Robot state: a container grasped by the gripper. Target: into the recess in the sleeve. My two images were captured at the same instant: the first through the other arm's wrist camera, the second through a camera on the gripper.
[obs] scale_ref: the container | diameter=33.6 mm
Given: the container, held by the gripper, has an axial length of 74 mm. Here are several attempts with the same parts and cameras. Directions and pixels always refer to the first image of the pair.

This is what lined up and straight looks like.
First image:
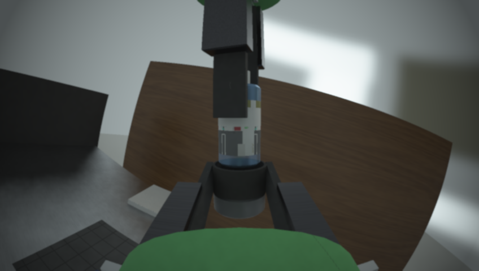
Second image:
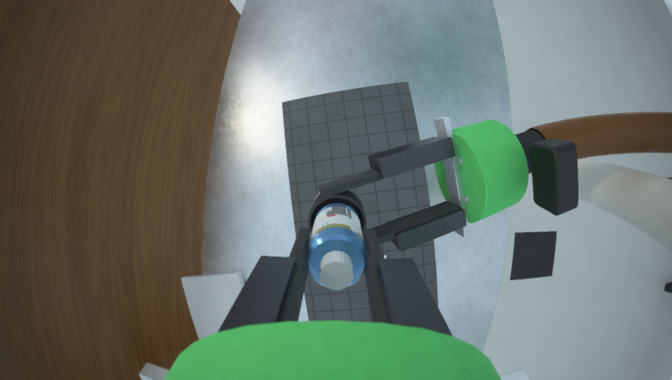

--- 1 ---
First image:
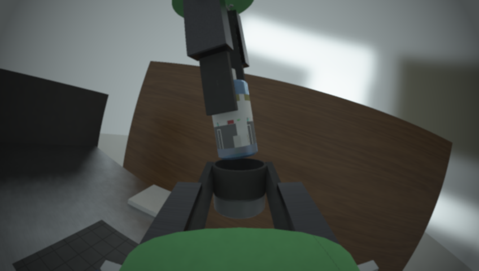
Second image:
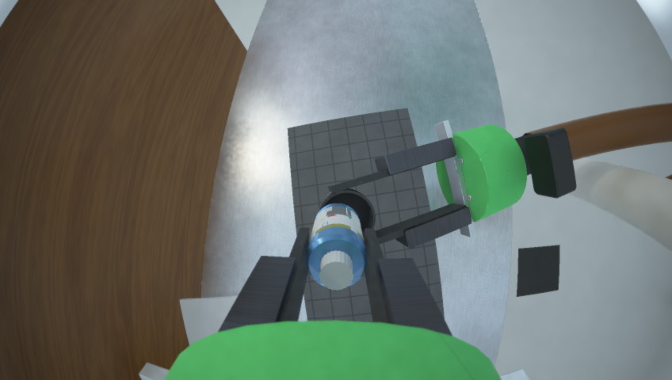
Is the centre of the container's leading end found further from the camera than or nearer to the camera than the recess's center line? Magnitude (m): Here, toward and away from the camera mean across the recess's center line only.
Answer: 0.0080 m further

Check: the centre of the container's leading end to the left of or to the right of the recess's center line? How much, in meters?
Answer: 0.0007 m left

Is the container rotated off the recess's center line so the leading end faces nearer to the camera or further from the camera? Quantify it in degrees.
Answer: 3° nearer

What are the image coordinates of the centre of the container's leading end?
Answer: (238, 155)

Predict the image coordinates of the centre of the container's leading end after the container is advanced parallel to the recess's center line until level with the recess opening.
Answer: (238, 161)
